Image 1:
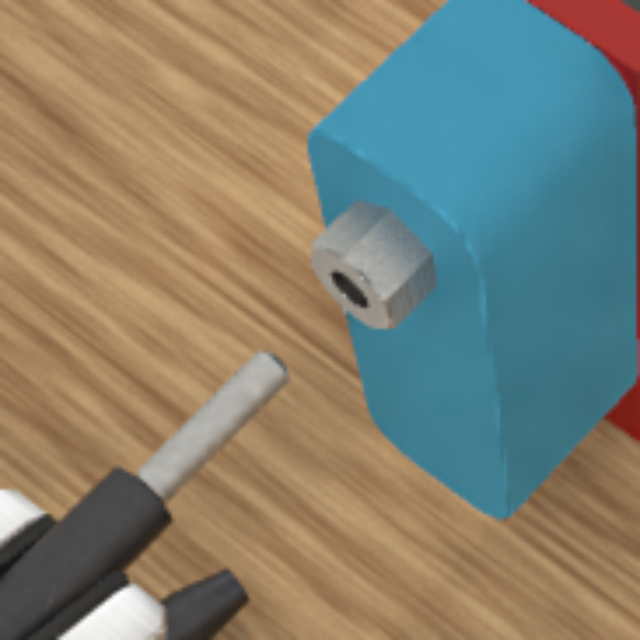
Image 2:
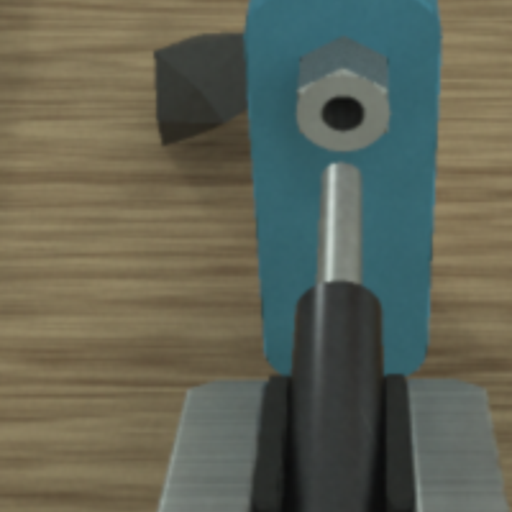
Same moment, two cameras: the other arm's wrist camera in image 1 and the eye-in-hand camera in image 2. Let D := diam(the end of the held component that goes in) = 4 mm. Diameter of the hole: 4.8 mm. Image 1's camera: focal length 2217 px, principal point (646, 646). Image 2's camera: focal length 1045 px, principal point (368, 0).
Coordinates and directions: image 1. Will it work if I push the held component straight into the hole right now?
Yes. It's lined up and straight, so guide it straight in.

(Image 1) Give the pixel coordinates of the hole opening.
(350, 289)

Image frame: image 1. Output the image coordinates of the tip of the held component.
(276, 362)

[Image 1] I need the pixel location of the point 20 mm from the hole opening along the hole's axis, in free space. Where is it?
(206, 432)

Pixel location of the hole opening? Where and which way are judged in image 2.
(343, 113)

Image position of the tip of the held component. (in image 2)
(341, 175)

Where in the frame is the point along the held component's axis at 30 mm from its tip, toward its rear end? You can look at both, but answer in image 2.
(336, 435)

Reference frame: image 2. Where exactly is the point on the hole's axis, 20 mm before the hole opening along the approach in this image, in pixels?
(340, 243)

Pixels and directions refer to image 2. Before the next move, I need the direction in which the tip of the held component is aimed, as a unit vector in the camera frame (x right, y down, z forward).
[-0.01, -0.49, 0.87]

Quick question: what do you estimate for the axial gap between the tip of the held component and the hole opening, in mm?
10.4 mm

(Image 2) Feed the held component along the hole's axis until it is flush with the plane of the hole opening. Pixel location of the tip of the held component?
(343, 113)

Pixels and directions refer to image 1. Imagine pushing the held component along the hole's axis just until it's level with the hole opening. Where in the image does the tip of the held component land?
(350, 289)
